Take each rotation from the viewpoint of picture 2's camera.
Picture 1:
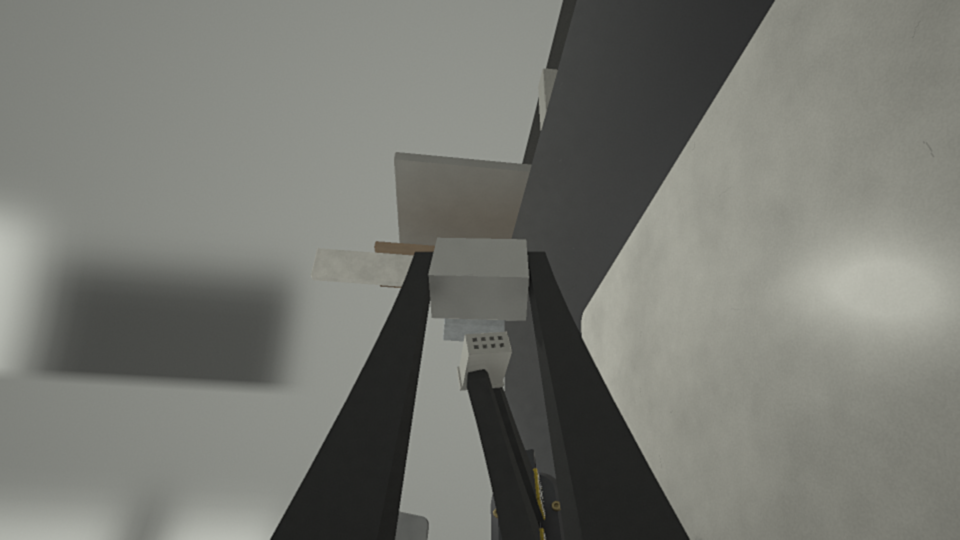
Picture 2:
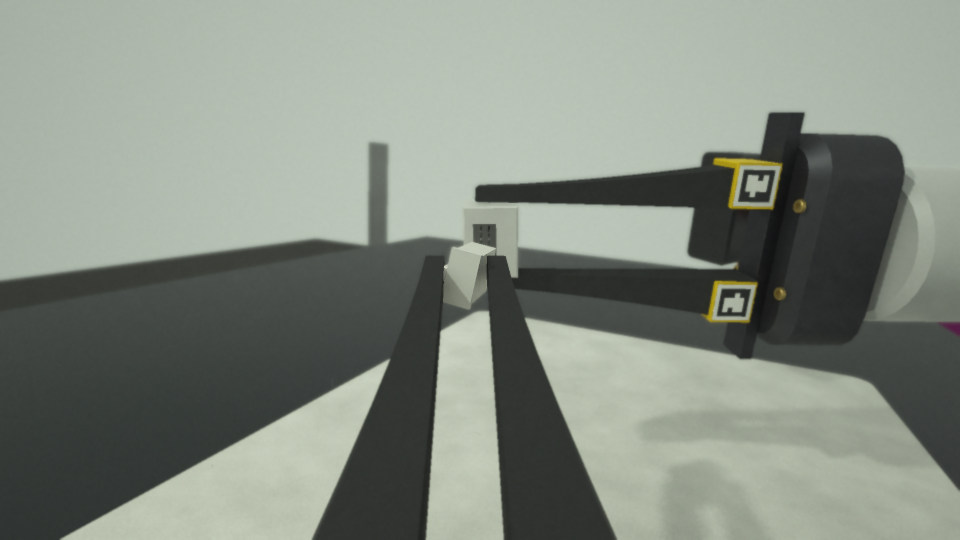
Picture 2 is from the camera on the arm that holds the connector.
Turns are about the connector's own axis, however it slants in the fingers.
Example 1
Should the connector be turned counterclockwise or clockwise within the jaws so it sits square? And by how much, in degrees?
13° counterclockwise
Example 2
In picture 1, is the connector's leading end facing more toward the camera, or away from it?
Toward
